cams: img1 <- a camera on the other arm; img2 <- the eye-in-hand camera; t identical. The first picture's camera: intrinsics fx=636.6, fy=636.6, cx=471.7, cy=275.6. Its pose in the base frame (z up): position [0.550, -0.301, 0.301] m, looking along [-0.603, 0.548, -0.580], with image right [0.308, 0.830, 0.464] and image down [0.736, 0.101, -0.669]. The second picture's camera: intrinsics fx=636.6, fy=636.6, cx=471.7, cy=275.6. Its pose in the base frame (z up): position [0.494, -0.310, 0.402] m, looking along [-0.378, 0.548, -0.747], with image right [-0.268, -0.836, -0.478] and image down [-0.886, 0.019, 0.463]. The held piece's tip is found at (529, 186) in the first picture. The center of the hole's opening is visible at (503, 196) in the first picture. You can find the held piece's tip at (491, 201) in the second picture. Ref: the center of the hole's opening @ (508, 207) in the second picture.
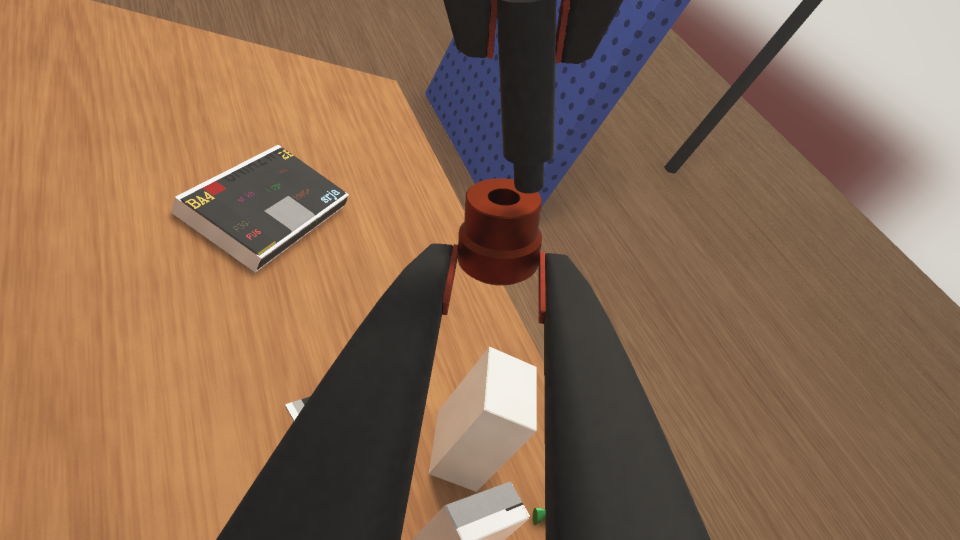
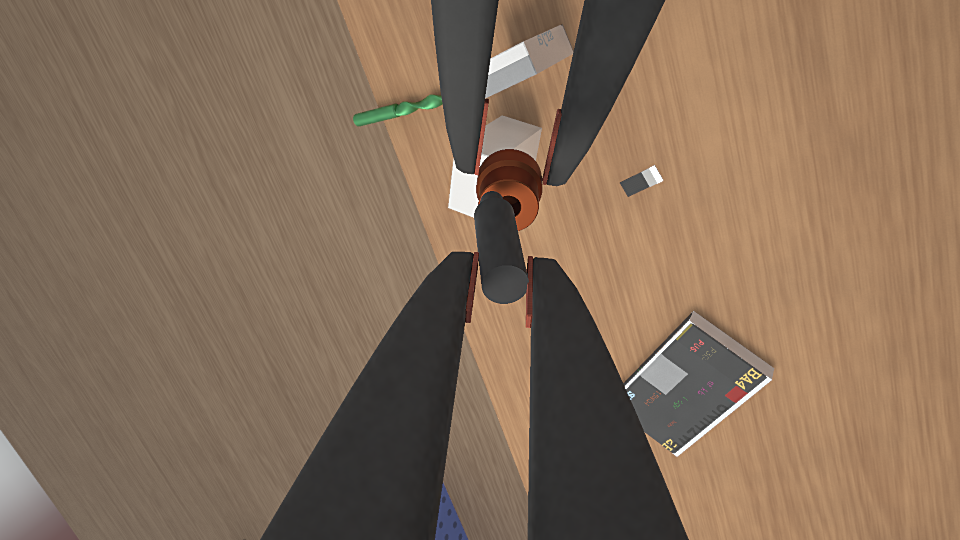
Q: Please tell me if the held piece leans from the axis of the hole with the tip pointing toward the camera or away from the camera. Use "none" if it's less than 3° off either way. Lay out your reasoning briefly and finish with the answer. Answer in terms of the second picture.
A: If it were straight, the held piece would be seen about 29° from end-on
It's seen about 29° from end-on
Its rear end leans 29 - 29 = 0°
So: none
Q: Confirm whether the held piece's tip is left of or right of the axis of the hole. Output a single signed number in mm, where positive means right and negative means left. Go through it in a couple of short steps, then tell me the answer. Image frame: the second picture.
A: Tip at (491, 201), hole at (508, 207)
Gap along the axis ≈ 7.4 mm
Pushed straight in, it lands at (492, 190)
Its miss has a component of 16.8 px left
Scale that way ≈ 2.82 px/mm
Offset = 16.8 / 2.82 = 6.0 mm
So: -6.0
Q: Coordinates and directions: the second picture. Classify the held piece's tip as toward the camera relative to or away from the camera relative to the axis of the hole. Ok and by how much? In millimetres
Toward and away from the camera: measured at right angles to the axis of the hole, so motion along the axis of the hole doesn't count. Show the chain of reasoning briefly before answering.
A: The second picture: tip at (491, 201), hole at (508, 207)
The first picture: tip at (529, 186), hole at (503, 196)
Let g be the gap along the axis, d the offset away from the second picture's camera, and s the offset to the right in the second picture
s ≈ -6.0 mm
In the second picture it looks -1.9 mm out along the axis: 0.49 g + 0.87 d + 0.02 s = -1.9
In the first picture it looks 3.4 mm out along the axis: 0.86 g + 0.51 d - 0.05 s = 3.4
Solving: g = 7.2 mm, d = -6.1 mm
So: 6.1 mm toward
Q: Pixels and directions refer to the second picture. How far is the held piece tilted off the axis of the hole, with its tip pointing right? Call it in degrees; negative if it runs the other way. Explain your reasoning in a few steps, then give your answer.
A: Tip at (491, 201)
30 mm back along its center line: (499, 247)
If it were straight, that would be at (487, 248)
The difference has a component of 11.6 px right
At about 3.29 px/mm, that's 11.6 / 3.29 = 3.5 mm
Its rear end leans asin(3.5 / 30) = 7° that way, so its tip points left
So: -7
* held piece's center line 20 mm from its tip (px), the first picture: (528, 117)
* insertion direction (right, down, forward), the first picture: [-0.05, 0.79, 0.62]
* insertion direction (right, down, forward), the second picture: [0.07, -0.58, 0.81]
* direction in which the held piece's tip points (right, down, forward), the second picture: [-0.05, -0.57, 0.82]
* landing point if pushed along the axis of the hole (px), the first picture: (526, 209)
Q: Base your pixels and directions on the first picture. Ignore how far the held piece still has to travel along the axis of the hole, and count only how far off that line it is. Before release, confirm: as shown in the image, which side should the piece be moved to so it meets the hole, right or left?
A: Left
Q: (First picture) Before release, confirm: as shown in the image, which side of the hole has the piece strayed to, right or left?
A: Right
